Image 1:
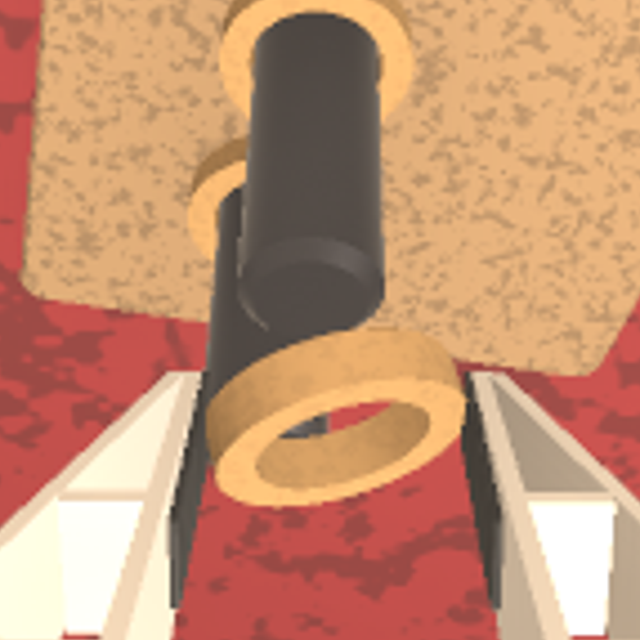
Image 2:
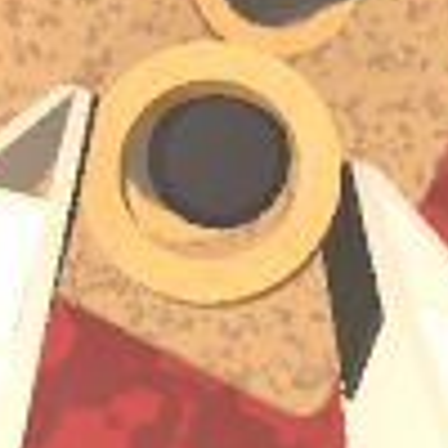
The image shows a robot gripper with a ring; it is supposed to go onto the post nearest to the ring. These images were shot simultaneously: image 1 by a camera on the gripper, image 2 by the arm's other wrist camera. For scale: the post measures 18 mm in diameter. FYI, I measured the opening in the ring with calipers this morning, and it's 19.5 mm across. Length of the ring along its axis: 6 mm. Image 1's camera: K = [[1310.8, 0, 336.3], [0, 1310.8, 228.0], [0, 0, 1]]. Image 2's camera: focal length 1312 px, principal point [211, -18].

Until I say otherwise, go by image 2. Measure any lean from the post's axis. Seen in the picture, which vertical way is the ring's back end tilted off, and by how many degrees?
Up, 14°
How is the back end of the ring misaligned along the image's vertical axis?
Tilted up
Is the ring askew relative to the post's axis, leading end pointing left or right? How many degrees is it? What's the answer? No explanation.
12 degrees right
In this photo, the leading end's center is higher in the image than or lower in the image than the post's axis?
lower
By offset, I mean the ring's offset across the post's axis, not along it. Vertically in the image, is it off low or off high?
Low
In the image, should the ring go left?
No
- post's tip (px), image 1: [310, 302]
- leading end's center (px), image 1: [328, 395]
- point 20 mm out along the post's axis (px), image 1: [307, 438]
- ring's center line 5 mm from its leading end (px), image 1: [340, 435]
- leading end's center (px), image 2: [214, 179]
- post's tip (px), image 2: [221, 156]
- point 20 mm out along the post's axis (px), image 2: [245, 161]
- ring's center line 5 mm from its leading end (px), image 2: [210, 169]
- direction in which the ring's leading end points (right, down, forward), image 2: [0.10, 0.35, 0.93]
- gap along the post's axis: 16.2 mm
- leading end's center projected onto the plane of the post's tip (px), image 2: [198, 174]
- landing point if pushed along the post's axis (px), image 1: [329, 286]
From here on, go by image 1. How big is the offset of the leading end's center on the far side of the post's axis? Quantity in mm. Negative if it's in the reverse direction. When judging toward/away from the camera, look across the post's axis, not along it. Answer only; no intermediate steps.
-2.8
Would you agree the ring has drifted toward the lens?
Yes
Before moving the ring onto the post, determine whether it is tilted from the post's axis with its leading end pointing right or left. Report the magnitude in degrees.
16 degrees left
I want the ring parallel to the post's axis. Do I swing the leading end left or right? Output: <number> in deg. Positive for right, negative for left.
+16
